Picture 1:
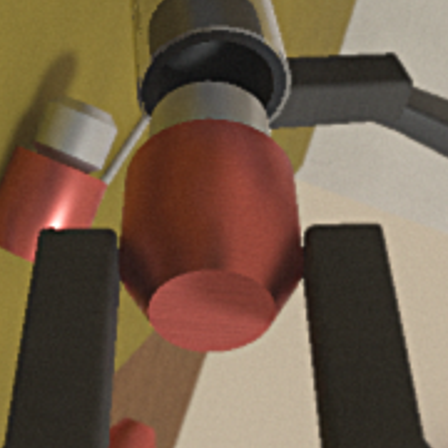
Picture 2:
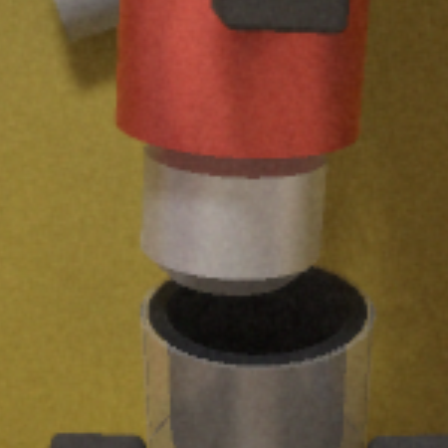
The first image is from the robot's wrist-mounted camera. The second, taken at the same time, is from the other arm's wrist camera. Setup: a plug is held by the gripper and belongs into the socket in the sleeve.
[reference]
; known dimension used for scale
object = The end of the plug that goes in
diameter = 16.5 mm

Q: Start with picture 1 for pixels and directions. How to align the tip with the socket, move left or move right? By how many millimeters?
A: right, 1.4 mm
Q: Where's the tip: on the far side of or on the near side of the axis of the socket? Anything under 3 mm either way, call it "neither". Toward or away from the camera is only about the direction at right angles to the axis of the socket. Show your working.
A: Picture 1: tip at [209, 119], socket at [214, 89]
Picture 2: tip at [228, 271], socket at [257, 308]
Let g be the gap along the axis, d the offset away from picture 1's camera, and s the offset to the right in picture 1
s ≈ -1.4 mm
In picture 1 it looks 4.0 mm out along the axis: 0.65 g + 0.76 d + 0.01 s = 4.0
In picture 2 it looks 3.4 mm out along the axis: 0.88 g - 0.13 d - 0.47 s = 3.4
Solving: g = 3.5 mm, d = 2.3 mm
So: neither
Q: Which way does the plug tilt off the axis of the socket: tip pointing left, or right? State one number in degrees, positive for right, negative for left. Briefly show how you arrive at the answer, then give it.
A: Tip at [209, 119]
30 mm back along its center line: [211, 276]
If it were straight, that would be at [236, 287]
The difference has a component of 22.6 px left
At about 8.6 px/mm, that's 22.6 / 8.6 = 2.6 mm
Its back end leans asin(2.6 / 30) = 5° that way, so its tip points right
So: 5
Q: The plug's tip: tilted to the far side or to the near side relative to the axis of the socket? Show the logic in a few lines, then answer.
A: If it were straight, the plug would be seen about 42° from end-on
It's seen about 38° from end-on
Its back end leans 42 - 38 = 4° to the near side, so its tip points to the far side
So: far side
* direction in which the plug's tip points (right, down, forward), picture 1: [-0.02, -0.53, 0.84]
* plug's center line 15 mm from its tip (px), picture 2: [237, 114]
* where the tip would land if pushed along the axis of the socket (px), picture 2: [229, 304]
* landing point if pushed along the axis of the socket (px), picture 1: [206, 103]
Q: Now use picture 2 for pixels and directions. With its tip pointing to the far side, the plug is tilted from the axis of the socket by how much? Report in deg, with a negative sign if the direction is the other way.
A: -6
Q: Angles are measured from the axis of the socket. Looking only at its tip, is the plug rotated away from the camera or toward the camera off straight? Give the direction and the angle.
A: Toward the camera, 6°
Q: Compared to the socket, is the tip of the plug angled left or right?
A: Left.
